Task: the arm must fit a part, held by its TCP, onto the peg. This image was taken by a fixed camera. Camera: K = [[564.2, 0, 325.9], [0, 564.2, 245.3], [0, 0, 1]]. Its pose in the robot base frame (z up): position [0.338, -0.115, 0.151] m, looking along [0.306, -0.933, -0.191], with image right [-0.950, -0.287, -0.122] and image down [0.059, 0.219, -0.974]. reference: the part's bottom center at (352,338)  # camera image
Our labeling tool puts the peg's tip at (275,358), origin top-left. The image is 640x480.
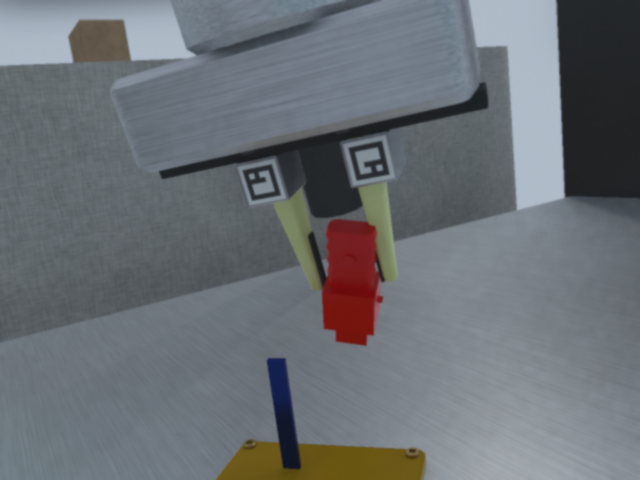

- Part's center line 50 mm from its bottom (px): (351,244)
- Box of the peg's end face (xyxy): [267, 358, 284, 358]
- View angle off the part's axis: 44 deg
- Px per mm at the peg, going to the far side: 0.9
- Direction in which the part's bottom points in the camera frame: [0.03, 0.80, 0.60]
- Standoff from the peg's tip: 6.0 mm
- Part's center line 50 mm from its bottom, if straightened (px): (338,223)
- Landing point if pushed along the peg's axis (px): (354,351)
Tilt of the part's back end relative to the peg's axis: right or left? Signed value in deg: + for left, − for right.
-3
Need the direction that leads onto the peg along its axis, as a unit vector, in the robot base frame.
[0.00, 0.00, -1.00]
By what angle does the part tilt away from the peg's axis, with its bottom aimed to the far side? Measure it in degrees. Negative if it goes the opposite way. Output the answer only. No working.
26
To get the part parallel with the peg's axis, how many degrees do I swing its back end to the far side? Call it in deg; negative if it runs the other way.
26
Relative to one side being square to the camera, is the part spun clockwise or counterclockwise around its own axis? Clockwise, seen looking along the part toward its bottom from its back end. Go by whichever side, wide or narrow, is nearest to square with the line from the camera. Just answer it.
Clockwise
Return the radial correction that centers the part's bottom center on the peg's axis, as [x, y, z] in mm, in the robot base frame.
[33.4, 7.5, 0.0]
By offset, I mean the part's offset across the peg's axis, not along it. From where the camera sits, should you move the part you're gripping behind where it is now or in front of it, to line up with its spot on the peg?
Behind
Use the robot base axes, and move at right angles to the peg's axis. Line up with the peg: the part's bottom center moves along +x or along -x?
+x
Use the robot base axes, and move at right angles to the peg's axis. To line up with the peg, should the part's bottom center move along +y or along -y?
+y
